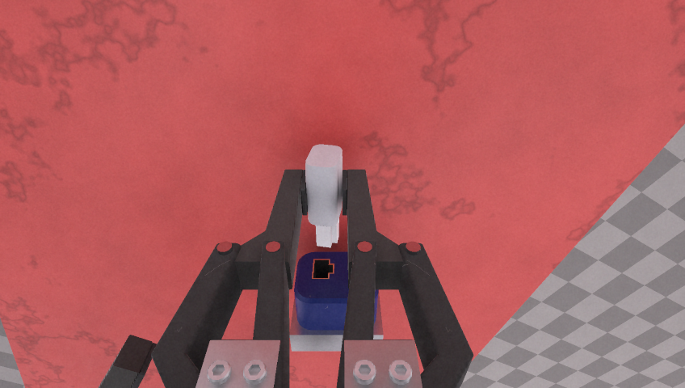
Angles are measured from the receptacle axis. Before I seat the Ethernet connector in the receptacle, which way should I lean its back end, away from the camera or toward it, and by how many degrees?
Away from the camera, by 2.1 degrees.

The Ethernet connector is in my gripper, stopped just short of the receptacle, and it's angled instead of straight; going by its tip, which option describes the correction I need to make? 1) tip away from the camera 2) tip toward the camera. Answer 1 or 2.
2

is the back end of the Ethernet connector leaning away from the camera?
no

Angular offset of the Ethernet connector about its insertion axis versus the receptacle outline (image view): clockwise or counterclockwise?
clockwise

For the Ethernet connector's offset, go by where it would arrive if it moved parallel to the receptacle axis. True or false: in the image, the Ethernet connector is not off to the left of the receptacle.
True

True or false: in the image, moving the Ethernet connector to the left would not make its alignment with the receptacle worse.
True

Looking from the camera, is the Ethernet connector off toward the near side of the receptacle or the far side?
Far side

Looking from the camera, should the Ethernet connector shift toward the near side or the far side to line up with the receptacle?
Near side
